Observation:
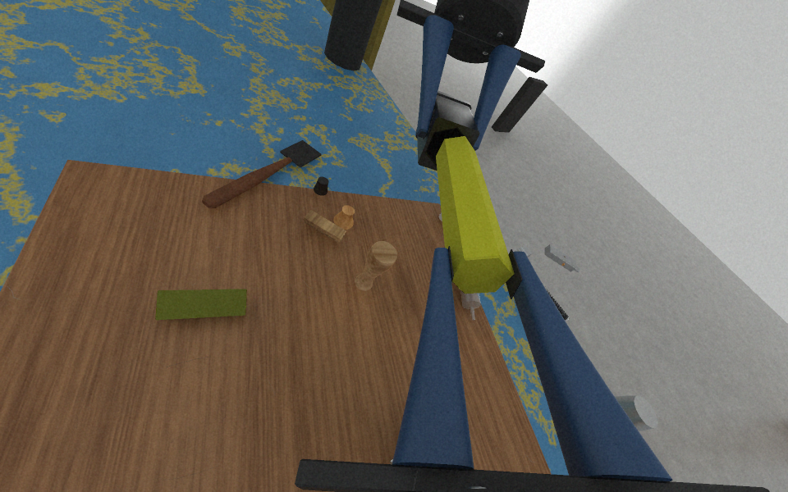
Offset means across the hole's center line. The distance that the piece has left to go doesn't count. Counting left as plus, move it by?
5 mm

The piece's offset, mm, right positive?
5 mm

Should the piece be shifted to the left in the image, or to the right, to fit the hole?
It should be shifted to the left.

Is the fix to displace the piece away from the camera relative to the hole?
No
